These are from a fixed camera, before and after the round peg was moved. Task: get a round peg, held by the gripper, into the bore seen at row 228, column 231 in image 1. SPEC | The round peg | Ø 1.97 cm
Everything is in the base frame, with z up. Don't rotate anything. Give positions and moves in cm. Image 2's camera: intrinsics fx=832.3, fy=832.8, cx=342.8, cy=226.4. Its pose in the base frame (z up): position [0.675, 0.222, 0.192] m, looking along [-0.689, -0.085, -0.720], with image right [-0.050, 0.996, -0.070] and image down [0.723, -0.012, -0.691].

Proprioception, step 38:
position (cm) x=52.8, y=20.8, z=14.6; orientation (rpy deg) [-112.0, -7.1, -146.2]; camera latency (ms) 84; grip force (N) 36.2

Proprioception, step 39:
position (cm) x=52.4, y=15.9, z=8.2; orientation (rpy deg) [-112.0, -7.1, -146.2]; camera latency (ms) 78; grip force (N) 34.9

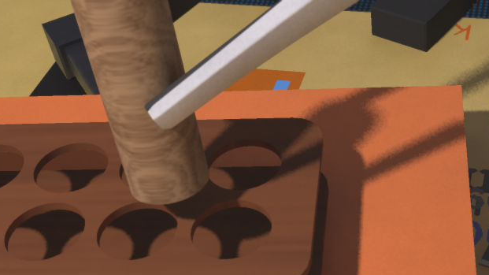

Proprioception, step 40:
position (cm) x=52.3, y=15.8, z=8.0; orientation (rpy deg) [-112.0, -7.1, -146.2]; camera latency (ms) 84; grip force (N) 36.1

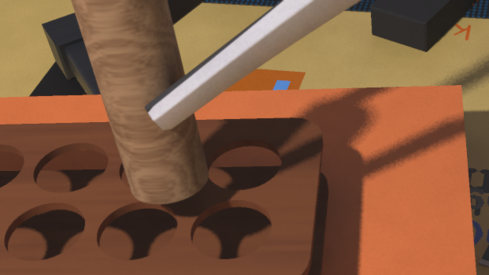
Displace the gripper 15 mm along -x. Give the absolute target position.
x=50.8, y=15.8, z=8.0
